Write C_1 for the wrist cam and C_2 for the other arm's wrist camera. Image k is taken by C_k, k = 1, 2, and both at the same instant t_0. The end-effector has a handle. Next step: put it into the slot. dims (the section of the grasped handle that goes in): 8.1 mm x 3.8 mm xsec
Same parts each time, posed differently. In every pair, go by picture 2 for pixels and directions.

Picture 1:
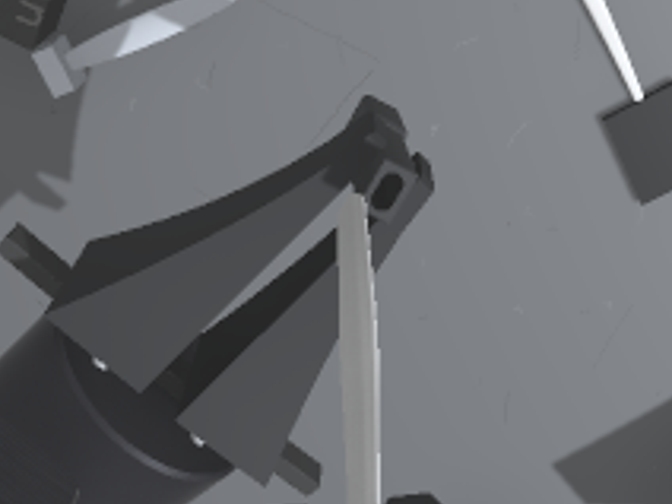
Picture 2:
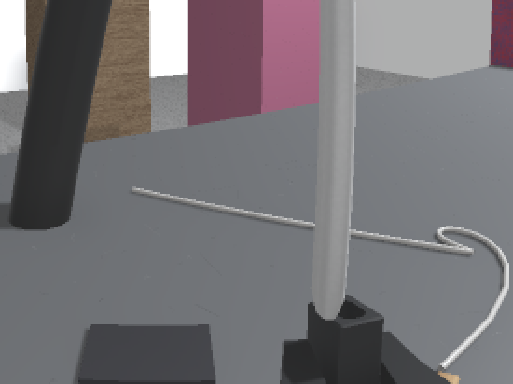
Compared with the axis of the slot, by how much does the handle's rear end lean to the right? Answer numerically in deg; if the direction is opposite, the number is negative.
3
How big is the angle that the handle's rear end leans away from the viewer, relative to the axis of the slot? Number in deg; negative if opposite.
-3
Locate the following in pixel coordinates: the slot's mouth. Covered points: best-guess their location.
(344, 309)
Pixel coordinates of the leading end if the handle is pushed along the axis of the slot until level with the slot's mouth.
(325, 326)

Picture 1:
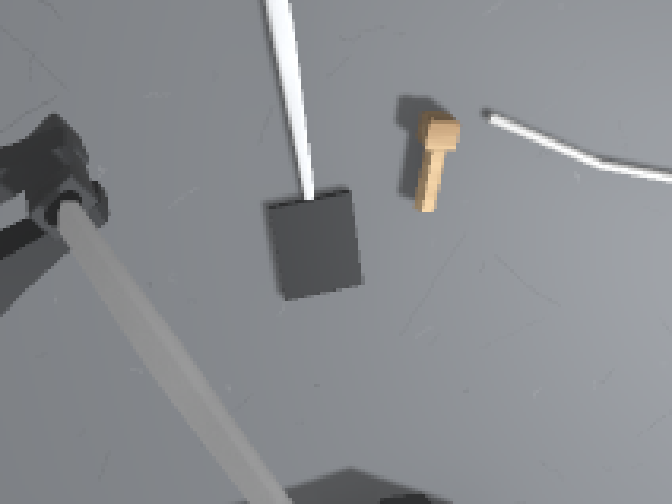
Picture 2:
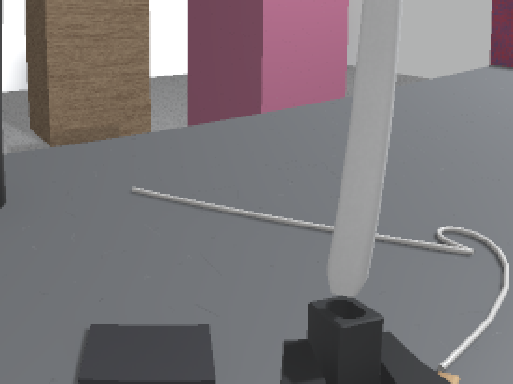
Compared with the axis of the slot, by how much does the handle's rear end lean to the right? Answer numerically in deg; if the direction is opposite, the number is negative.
9
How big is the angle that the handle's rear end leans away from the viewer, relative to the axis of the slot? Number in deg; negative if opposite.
9
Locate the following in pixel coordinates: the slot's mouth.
(344, 309)
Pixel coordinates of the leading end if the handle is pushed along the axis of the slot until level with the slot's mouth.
(342, 308)
